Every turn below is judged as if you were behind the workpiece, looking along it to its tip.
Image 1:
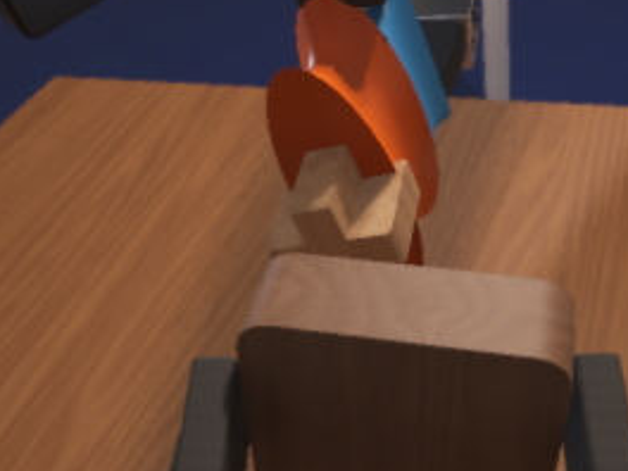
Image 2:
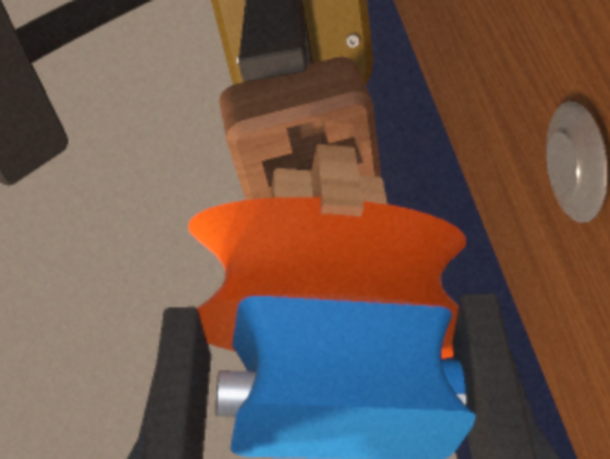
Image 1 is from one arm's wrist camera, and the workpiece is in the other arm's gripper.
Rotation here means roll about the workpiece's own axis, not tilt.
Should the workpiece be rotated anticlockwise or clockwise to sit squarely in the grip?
anticlockwise

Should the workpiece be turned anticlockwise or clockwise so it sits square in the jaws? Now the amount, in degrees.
12° anticlockwise
